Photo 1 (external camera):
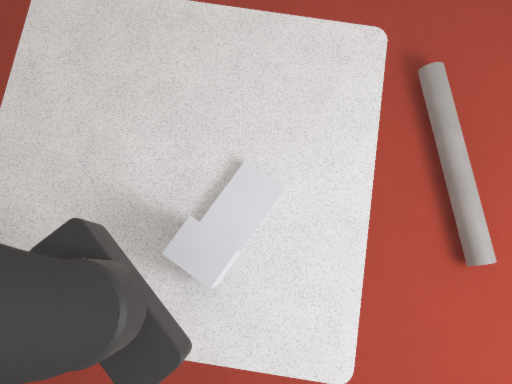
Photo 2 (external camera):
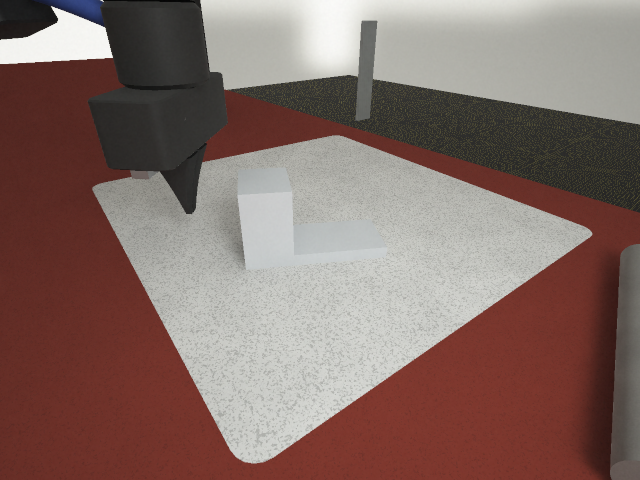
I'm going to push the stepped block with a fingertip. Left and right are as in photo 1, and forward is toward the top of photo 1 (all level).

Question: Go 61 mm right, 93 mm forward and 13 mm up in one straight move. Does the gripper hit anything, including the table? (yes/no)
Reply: yes
